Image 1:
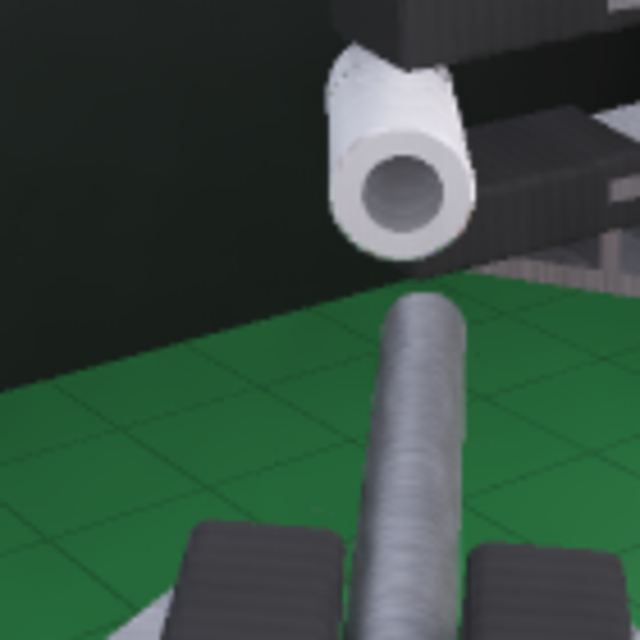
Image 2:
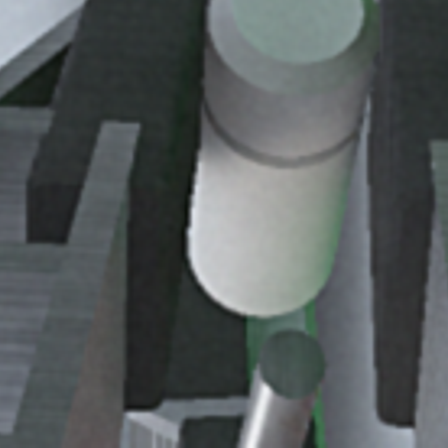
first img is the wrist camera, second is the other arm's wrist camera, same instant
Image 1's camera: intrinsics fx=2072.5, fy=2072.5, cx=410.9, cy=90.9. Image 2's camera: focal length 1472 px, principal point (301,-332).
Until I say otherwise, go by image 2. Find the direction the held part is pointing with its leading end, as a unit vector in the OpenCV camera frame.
[0.10, -0.70, -0.70]

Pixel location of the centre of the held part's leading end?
(291,363)

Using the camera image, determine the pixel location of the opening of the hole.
(261,247)

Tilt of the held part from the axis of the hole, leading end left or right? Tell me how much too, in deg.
right, 1°

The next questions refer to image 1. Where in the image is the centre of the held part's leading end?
(423,330)

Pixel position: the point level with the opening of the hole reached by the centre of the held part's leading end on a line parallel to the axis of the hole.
(412,242)

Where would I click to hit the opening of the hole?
(402,194)

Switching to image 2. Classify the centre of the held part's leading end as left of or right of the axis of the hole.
right

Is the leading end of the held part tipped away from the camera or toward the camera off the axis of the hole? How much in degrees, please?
toward, 4°

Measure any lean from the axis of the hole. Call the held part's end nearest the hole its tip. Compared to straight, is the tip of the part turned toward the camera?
Yes

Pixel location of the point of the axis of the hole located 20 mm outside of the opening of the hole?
(243,367)

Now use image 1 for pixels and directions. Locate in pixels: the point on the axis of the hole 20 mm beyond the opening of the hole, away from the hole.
(415,292)

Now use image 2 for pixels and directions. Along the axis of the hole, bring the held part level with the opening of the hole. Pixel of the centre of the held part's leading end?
(312,257)

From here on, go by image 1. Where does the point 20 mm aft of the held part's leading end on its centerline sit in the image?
(413,460)
